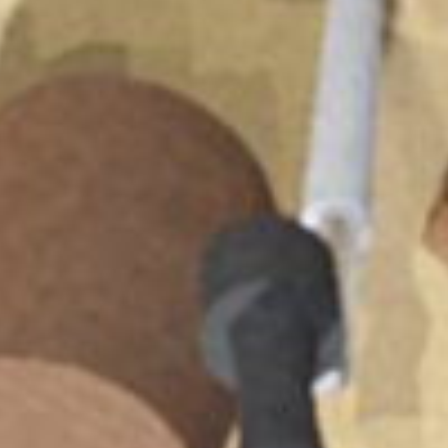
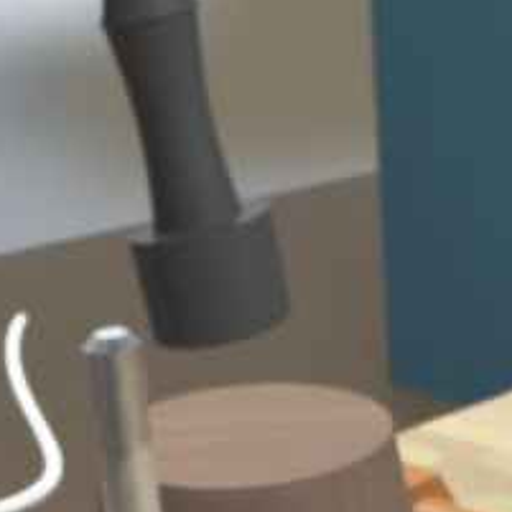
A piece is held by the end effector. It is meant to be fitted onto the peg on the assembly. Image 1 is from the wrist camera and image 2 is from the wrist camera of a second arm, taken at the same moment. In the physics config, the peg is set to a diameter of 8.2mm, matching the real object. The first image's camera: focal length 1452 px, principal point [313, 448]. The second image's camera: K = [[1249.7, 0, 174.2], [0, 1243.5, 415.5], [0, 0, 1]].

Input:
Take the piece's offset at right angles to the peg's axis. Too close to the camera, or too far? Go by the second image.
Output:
Too close.
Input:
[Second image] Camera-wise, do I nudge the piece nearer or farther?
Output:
farther
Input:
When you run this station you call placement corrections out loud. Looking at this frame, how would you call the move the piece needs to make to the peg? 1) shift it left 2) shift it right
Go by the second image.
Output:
1
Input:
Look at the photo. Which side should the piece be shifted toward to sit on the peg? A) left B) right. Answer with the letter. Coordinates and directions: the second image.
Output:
A
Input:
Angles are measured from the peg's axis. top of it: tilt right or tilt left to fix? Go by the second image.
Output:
right
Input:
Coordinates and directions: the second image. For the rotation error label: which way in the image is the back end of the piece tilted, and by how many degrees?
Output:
Left, 8°
